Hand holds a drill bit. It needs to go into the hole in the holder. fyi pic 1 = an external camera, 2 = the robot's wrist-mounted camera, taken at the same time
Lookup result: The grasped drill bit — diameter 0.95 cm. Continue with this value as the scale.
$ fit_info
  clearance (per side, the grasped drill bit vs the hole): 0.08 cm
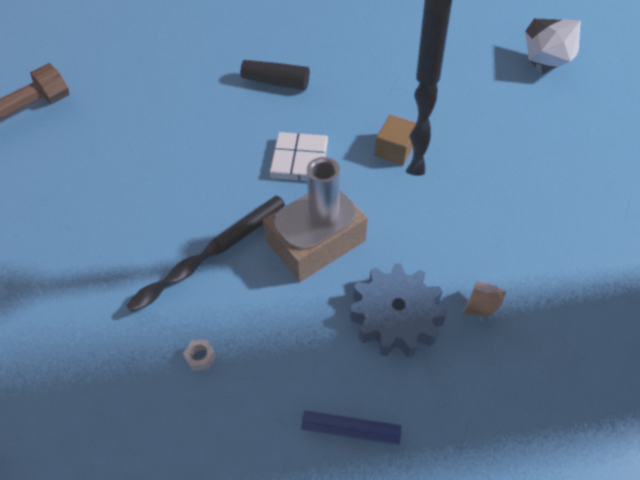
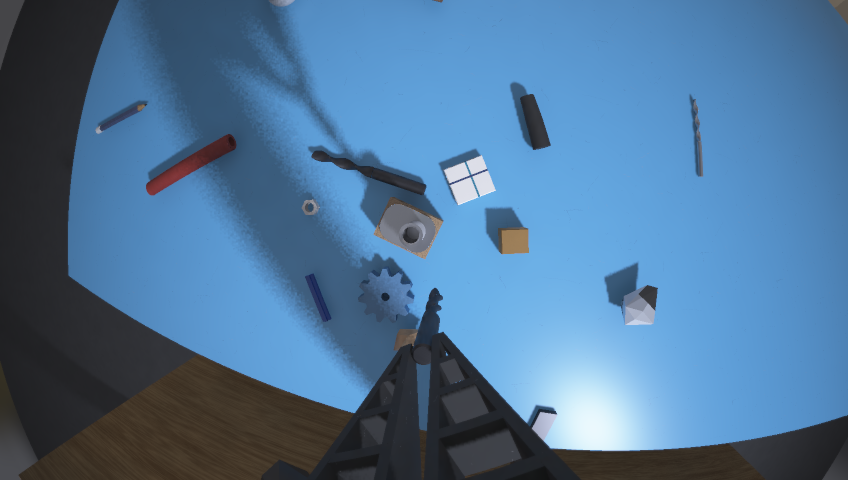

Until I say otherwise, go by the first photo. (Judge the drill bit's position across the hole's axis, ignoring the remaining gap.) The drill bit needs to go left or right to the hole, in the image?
Left

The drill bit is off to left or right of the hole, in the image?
Right

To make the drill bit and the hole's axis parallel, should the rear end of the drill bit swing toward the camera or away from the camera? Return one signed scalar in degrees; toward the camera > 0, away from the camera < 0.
-0.8

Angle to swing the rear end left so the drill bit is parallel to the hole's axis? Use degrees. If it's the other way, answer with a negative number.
-2.0

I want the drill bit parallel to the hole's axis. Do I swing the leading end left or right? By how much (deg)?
left, 2.0 degrees
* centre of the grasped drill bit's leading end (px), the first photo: (415, 172)
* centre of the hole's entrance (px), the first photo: (323, 169)
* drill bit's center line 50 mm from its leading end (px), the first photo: (426, 90)
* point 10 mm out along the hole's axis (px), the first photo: (323, 154)
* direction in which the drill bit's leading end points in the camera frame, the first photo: [0.05, 0.56, 0.83]
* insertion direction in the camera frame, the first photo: [0.01, 0.56, 0.83]
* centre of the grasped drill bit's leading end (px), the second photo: (436, 294)
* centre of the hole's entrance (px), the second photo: (410, 235)
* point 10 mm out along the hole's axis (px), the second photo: (409, 236)
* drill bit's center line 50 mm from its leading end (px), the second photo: (431, 316)
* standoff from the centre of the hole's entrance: 1.2 mm
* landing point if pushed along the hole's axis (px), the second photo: (436, 293)
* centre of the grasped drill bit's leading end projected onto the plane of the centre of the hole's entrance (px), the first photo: (414, 174)

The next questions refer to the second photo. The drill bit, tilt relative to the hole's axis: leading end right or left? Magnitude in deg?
right, 1.5 degrees
